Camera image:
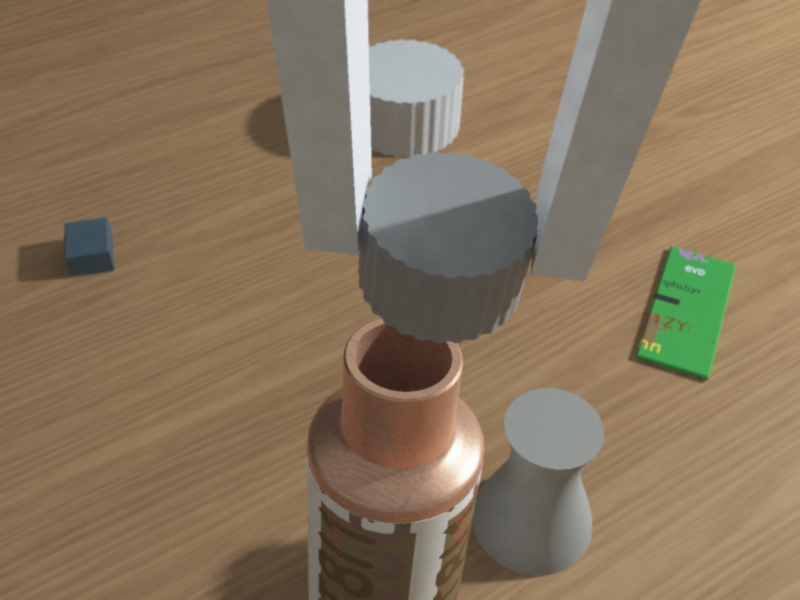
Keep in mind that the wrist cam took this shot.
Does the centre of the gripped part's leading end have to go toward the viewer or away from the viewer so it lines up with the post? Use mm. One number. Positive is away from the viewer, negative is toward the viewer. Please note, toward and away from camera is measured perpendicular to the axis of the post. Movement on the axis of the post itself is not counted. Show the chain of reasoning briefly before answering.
Leading end at (439, 278), post at (403, 355)
Gap along the axis ≈ 21.6 mm
Pushed straight on, it lands at (429, 367)
Its miss has a component of 9.3 px toward the viewer
Scale that way ≈ 3.87 px/mm
Offset = 9.3 / 3.87 = 2.4 mm
Answer: +2.4

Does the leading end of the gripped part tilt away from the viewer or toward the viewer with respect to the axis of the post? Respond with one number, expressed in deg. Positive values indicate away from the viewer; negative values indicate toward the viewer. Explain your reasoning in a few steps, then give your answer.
If it were straight, the gripped part would be seen about 50° from end-on
It's seen about 42° from end-on
Its back end leans 50 - 42 = 8° toward the viewer, so its leading end points away from the viewer
Answer: +8

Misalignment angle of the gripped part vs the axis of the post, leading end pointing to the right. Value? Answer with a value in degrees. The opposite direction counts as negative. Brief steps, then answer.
Leading end at (439, 278)
10 mm back along its center line: (446, 237)
If it were straight, that would be at (445, 230)
The difference has a component of 2.1 px to the right
At about 6.25 px/mm, that's 2.1 / 6.25 = 0.3 mm
Its back end leans asin(0.3 / 10) = 2° that way, so its leading end points to the left
Answer: -2

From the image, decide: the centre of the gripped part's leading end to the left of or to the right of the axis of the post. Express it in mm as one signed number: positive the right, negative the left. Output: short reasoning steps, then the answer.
Leading end at (439, 278), post at (403, 355)
Gap along the axis ≈ 21.6 mm
Pushed straight on, it lands at (429, 367)
Its miss has a component of 27.2 px to the right
Scale that way ≈ 5.43 px/mm
Offset = 27.2 / 5.43 = 5.0 mm
Answer: +5.0
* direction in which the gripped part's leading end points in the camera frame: [-0.08, 0.64, 0.77]
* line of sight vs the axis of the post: 45°
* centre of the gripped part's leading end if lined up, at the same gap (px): (411, 266)
